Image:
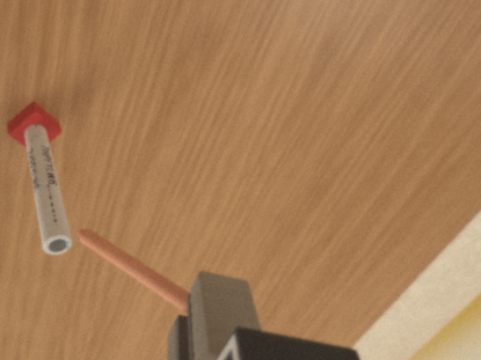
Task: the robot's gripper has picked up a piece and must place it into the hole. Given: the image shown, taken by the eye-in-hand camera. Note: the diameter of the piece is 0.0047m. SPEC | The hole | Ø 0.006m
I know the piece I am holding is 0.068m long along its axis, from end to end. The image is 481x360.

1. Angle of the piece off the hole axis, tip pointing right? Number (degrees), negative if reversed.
-31
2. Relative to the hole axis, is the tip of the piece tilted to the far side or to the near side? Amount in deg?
far side, 5°
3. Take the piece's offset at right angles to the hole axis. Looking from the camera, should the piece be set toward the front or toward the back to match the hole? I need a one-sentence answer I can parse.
It should be set toward the back.
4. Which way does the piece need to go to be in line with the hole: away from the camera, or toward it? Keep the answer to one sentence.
It needs to go away from the camera.
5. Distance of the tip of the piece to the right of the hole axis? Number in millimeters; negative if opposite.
7.5
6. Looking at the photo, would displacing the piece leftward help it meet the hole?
Yes
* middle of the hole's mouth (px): (57, 245)
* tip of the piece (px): (79, 231)
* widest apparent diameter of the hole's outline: 20 px
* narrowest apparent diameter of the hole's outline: 12 px
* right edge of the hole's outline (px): (67, 243)
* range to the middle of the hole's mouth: 13.6 cm
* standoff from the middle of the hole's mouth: 0.5 mm
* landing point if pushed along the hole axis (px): (79, 230)
